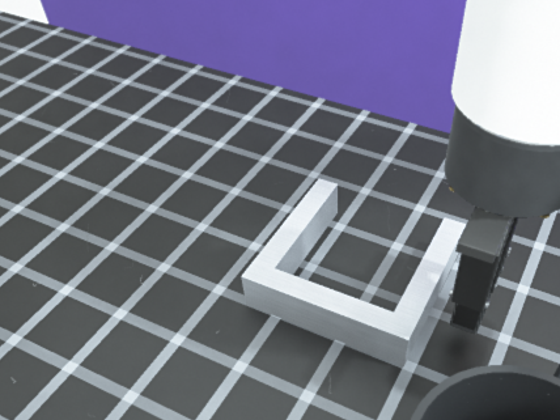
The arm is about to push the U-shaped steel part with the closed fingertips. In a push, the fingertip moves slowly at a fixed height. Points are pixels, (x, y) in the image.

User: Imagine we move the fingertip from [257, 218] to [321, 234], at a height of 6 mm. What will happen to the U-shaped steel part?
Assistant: It slides, and turns clockwise by about 10° (seen from above).
